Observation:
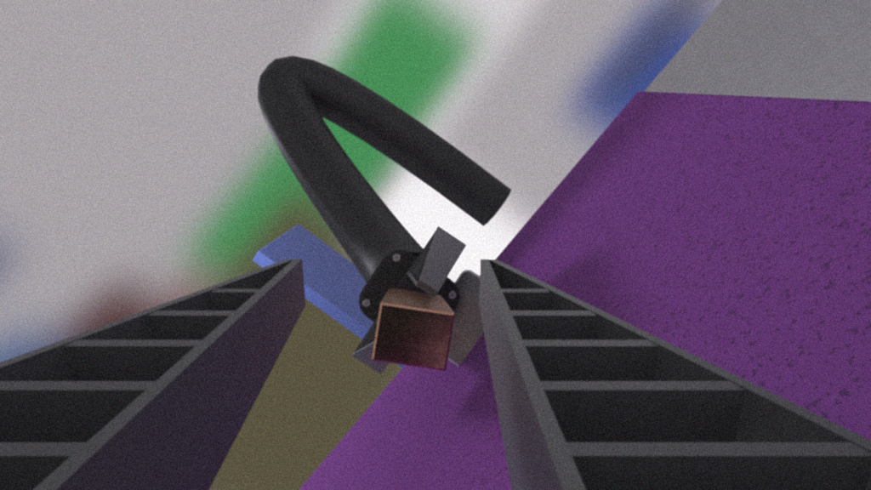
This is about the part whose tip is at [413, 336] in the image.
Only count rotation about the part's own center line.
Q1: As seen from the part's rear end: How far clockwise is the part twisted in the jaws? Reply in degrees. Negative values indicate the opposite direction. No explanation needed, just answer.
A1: +25

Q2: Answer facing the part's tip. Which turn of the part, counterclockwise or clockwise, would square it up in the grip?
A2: Clockwise

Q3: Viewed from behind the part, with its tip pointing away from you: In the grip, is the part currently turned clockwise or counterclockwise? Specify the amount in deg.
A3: Clockwise, 25 degrees

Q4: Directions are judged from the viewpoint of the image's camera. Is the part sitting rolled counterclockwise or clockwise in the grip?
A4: Counterclockwise
